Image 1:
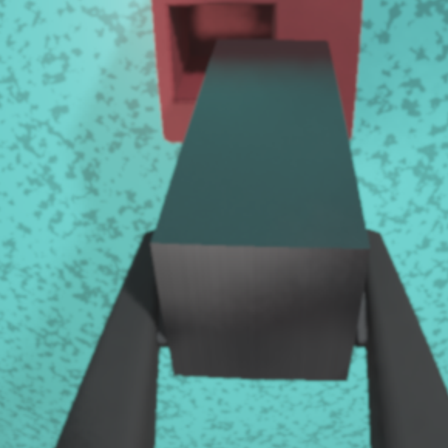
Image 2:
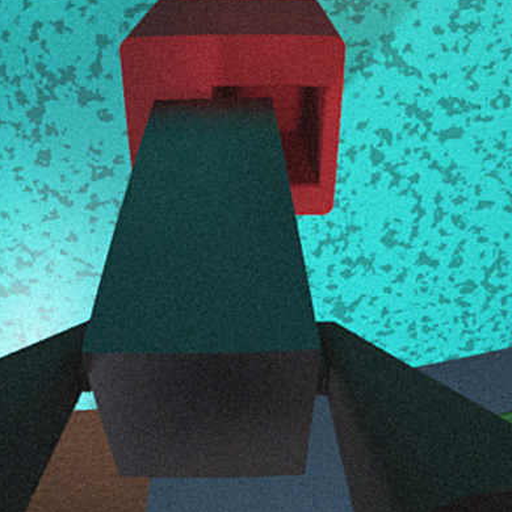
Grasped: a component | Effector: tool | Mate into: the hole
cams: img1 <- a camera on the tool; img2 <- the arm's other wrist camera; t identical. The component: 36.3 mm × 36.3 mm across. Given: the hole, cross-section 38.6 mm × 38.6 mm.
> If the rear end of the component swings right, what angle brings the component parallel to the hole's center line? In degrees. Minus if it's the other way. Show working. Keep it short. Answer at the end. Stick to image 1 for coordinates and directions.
Tip at x=272, y=89
50 mm back along its center line: x=268, y=166
If it were straight, that would be at x=275, y=168
The difference has a component of 7.1 px left
At about 3.81 px/mm, that's 7.1 / 3.81 = 1.9 mm
Its rear end leans asin(1.9 / 50) = 2° that way, so its tip points right
Answer: 2

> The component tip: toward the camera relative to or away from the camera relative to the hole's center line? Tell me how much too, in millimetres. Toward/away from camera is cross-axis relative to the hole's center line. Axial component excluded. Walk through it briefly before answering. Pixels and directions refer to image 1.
Image 1: tip at x=272, y=89, hole at x=222, y=54
Image 2: tip at x=214, y=151, hole at x=269, y=137
Let g be the gap along the axis, d the offset away from image 1's camera, and s the offset to the right in image 1
s ≈ 18.7 mm
In image 1 it looks 8.6 mm out along the axis: 0.36 g + 0.93 d - 0.12 s = 8.6
In image 2 it looks 2.9 mm out along the axis: 0.41 g - 0.9 d - 0.15 s = 2.9
Solving: g = 21.4 mm, d = 3.4 mm
Answer: Away, 3.4 mm
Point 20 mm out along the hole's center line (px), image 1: x=218, y=75
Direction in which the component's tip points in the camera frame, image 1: [0.04, -0.53, 0.85]
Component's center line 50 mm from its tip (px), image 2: x=211, y=241
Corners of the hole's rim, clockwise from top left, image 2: x=214, y=86, x=326, y=87, x=319, y=184, x=216, y=184
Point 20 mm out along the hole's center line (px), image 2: x=271, y=162
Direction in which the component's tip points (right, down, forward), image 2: [-0.04, -0.55, 0.83]
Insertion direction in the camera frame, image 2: [0.00, -0.54, 0.84]
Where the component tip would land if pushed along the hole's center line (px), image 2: x=217, y=125
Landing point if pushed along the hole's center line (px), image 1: x=271, y=66
